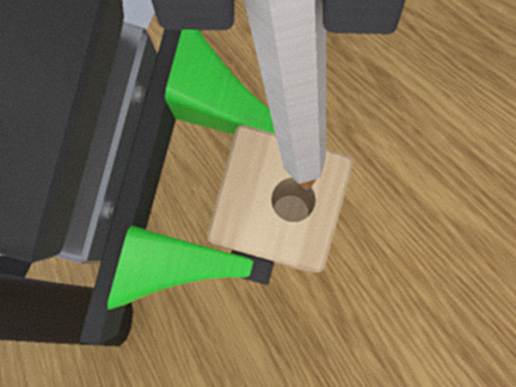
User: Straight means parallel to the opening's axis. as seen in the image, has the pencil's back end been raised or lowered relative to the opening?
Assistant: it's been raised.
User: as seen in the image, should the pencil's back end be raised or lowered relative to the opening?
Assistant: it should be lowered.
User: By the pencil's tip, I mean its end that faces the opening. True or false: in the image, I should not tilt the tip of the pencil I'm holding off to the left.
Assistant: False
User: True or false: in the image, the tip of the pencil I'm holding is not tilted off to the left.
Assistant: True
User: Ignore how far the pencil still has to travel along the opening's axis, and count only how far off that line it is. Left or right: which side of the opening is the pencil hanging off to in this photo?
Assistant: right
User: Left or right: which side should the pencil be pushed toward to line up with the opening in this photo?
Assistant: left
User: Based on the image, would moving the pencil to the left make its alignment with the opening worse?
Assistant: No
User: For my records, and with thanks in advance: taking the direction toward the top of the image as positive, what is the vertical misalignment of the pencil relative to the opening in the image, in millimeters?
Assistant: -1 mm
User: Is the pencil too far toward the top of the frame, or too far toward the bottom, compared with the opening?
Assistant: Too far toward the bottom
